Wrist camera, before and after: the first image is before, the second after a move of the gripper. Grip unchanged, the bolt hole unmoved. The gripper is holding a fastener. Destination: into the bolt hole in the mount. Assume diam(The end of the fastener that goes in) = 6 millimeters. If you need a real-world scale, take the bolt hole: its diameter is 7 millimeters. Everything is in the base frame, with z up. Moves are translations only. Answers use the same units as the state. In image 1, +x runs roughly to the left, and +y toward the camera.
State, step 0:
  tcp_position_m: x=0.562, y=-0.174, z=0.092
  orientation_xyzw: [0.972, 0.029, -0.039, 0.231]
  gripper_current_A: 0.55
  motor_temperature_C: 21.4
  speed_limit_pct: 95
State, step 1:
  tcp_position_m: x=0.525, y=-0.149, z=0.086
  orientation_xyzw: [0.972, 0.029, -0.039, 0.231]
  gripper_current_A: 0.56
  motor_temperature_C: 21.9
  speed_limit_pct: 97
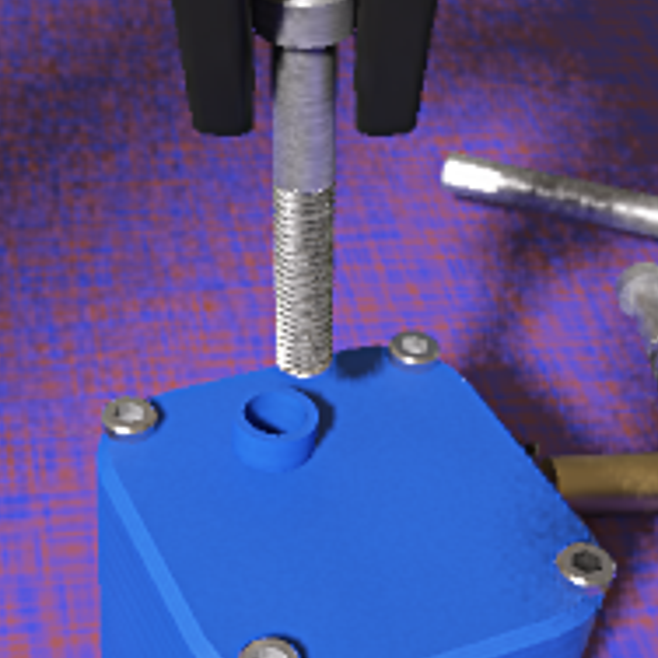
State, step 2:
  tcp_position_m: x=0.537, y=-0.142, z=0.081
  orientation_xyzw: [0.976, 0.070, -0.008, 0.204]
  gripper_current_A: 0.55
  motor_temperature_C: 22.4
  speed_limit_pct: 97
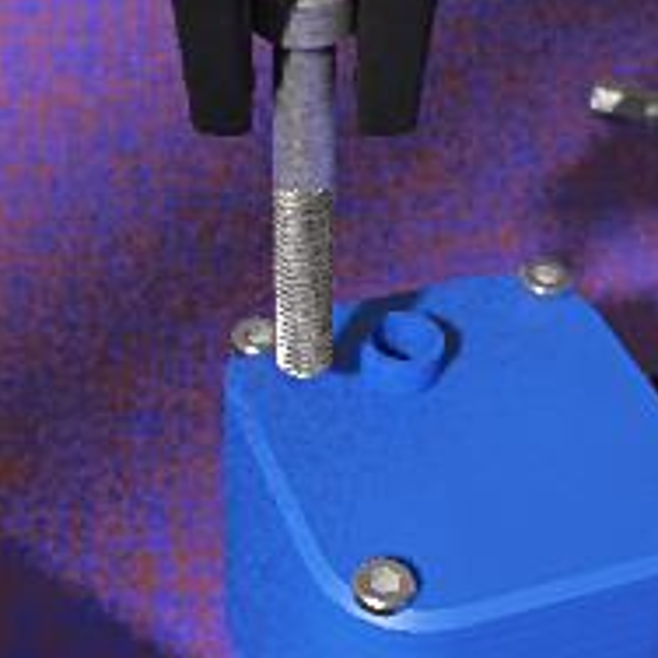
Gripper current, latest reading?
0.55 A

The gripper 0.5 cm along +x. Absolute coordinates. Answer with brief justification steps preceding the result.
Now at x=0.537, y=-0.142, z=0.081
Move by x=0.005, y=0.000, z=0.000
x: 0.537 + 0.005 = 0.542
y: -0.142 + 0.000 = -0.142
z: 0.081 + 0.000 = 0.081
Final answer: x=0.542, y=-0.142, z=0.081

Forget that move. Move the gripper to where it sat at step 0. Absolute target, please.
x=0.562, y=-0.174, z=0.092
